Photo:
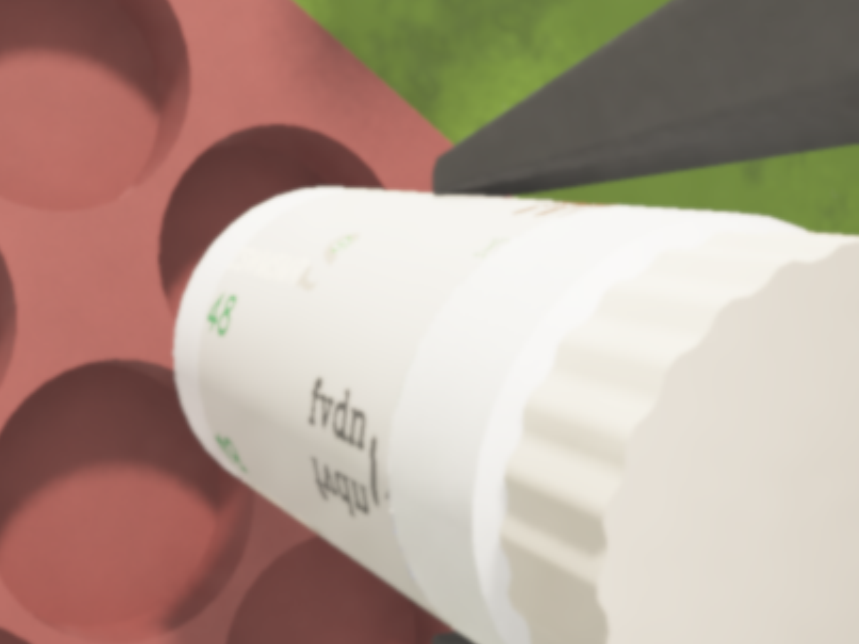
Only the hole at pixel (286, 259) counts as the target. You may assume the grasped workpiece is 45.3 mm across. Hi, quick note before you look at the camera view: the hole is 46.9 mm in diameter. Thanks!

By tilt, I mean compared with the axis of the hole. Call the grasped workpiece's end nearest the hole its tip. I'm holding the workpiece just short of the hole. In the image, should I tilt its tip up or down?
Down

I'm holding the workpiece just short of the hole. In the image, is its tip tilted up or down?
Up

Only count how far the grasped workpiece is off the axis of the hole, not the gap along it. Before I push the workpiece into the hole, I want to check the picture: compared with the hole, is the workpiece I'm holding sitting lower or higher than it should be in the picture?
lower

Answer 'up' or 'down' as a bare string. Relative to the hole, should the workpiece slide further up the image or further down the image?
up

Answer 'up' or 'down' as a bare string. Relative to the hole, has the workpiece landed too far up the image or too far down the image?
down

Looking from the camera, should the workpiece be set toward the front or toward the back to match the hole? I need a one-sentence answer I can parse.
It should be set toward the back.

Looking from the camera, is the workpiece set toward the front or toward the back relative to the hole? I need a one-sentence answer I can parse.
It is set toward the front.

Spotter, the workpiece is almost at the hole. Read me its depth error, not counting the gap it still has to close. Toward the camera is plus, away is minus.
+12 mm

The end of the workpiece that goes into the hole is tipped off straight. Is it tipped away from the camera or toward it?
away

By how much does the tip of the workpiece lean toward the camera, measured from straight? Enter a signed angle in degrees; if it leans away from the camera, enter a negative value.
-3°

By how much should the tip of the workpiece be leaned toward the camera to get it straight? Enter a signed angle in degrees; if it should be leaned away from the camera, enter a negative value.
3°
